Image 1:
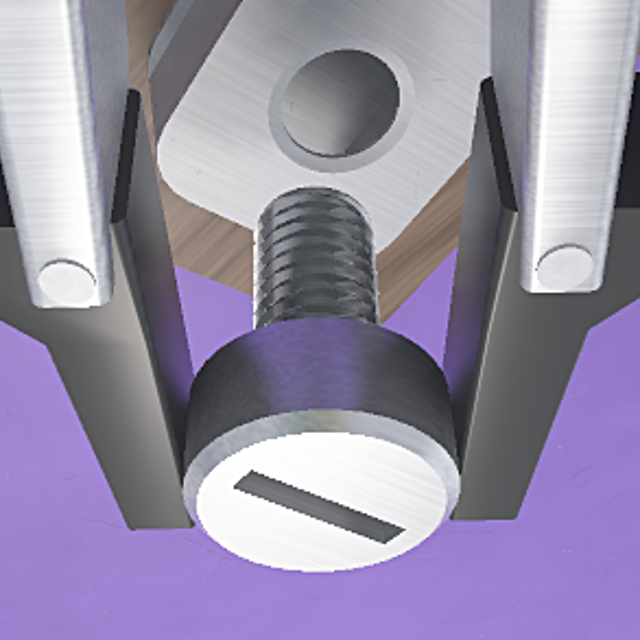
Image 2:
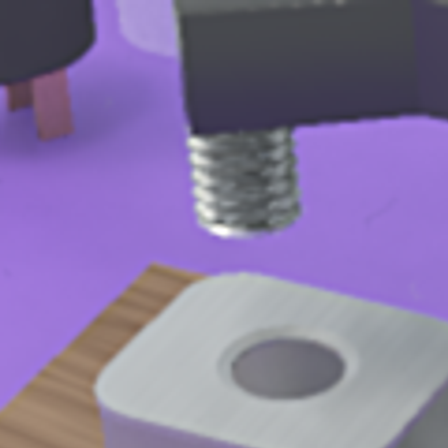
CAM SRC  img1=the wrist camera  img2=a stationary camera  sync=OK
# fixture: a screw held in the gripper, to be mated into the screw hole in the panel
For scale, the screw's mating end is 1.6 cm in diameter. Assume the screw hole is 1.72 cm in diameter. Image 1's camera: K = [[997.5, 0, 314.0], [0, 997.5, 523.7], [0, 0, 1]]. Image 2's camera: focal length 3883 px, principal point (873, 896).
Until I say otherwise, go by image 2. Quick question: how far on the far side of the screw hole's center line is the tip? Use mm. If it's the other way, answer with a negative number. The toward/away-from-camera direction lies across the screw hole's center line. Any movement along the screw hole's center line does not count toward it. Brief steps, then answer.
Image 2: tip at (250, 218), screw hole at (288, 363)
Image 1: tip at (314, 231), screw hole at (341, 110)
Let g be the gap along the axis, d the offset away from image 2's camera, and s the offset to the right in image 2
s ≈ -3.8 mm
In image 2 it looks 21.5 mm out along the axis: 0.84 g + 0.54 d = 21.5
In image 1 it looks -7.8 mm across the axis (right is positive): -0.94 d + 0.34 s = -7.8
Solving: g = 21.1 mm, d = 6.9 mm
So: 6.9

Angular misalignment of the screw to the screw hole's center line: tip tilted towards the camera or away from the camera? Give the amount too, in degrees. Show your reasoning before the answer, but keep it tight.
Tip at (250, 218)
10 mm back along its center line: (243, 154)
If it were straight, that would be at (245, 158)
The difference has a component of 4.5 px away from the camera
At about 3.46 px/mm, that's 4.5 / 3.46 = 1.3 mm
Its tail end leans asin(1.3 / 10) = 7° that way, so its tip points towards the camera
So: towards, 7°

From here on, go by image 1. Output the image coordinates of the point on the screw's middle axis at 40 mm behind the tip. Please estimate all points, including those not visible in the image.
(321, 477)

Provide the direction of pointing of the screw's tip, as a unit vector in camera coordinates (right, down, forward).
[-0.02, -0.84, 0.54]

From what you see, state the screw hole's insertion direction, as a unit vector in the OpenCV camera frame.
[-0.15, -0.83, 0.54]

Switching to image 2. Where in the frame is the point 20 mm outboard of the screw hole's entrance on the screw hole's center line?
(278, 247)

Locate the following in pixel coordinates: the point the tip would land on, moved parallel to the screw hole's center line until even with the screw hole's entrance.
(260, 340)

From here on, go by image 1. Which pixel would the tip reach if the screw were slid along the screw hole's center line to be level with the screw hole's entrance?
(292, 134)

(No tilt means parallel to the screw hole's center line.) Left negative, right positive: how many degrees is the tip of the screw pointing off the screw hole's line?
8°

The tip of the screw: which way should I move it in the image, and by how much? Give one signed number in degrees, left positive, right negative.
8°
